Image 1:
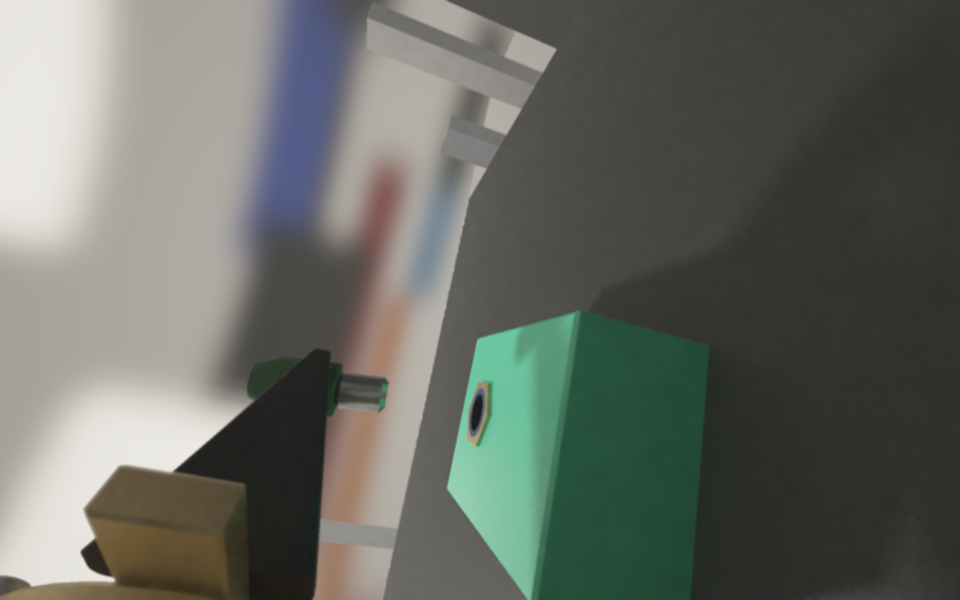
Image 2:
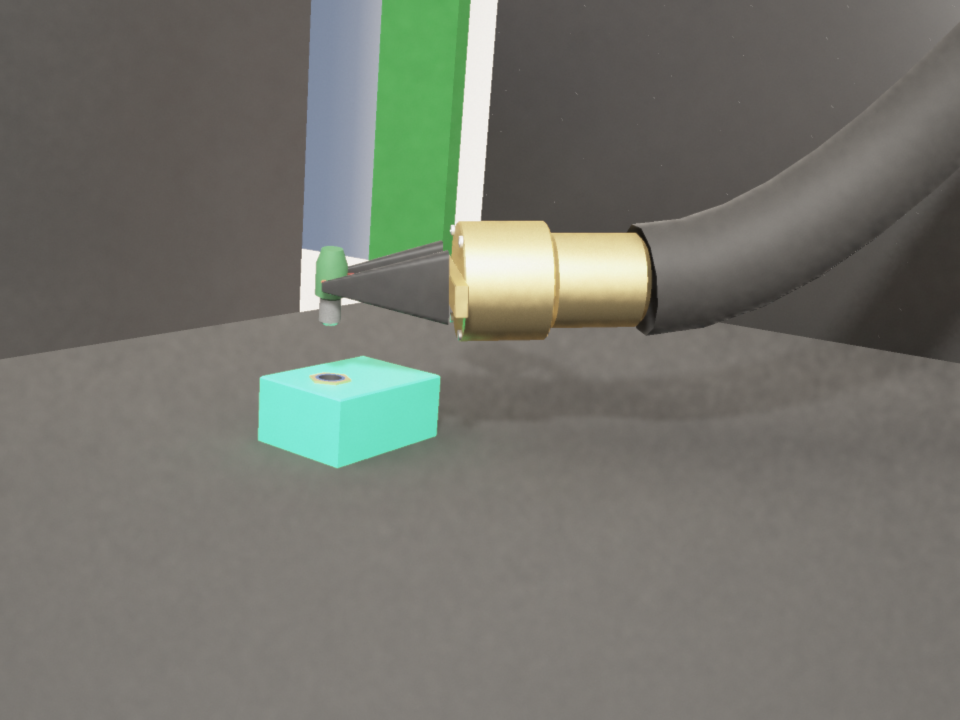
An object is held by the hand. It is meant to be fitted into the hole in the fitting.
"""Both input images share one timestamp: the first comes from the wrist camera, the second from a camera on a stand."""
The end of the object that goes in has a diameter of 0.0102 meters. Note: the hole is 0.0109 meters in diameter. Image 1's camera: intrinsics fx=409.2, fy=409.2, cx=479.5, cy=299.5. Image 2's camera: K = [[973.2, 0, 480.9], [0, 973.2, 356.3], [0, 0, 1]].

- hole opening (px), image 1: [476, 412]
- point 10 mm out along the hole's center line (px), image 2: [331, 357]
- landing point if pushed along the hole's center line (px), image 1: [474, 412]
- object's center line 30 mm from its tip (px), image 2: [331, 260]
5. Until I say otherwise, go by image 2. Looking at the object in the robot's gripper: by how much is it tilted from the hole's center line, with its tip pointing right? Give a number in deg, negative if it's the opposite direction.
0
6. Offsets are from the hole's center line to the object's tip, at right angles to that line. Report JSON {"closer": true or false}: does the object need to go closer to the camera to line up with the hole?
{"closer": false}
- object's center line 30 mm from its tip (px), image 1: [276, 382]
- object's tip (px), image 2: [329, 323]
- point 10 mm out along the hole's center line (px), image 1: [444, 405]
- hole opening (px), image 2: [330, 377]
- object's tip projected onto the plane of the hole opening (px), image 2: [327, 378]
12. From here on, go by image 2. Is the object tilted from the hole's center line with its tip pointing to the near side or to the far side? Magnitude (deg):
far side, 7°
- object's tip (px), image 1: [387, 395]
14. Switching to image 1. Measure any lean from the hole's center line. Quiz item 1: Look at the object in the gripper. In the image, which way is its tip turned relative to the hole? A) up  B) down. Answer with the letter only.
A
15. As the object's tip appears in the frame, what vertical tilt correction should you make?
Tip tilted down
